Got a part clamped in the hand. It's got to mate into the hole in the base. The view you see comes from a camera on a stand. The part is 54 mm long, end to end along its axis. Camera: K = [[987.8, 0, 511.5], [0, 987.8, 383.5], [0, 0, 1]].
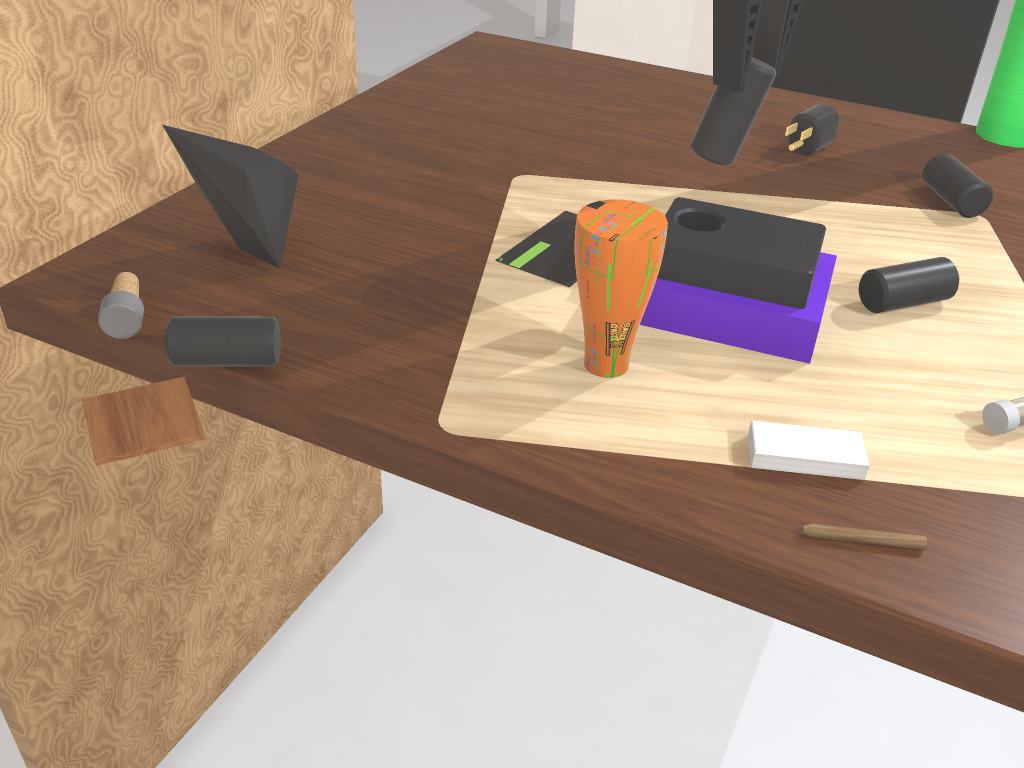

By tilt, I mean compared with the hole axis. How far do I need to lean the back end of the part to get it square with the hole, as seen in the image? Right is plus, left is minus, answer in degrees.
-16°

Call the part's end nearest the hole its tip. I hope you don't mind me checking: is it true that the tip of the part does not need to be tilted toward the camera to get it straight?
Yes

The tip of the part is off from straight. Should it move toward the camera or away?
away

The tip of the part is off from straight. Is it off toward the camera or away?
toward
